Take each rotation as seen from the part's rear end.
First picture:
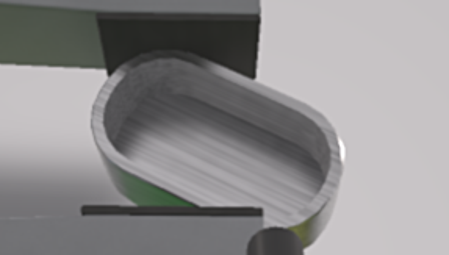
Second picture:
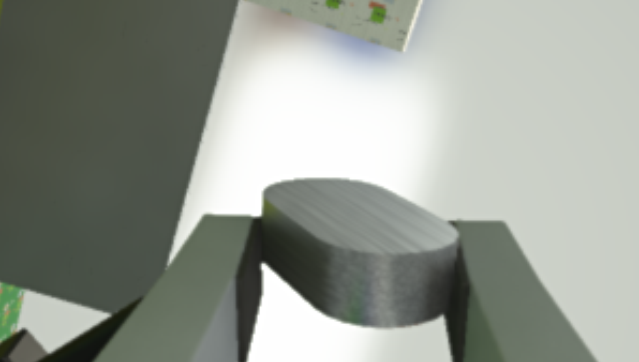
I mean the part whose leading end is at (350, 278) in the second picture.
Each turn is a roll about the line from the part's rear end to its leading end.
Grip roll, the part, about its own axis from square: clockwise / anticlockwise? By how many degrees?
anticlockwise, 28°

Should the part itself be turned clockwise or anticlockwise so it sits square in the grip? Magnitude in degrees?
clockwise, 28°
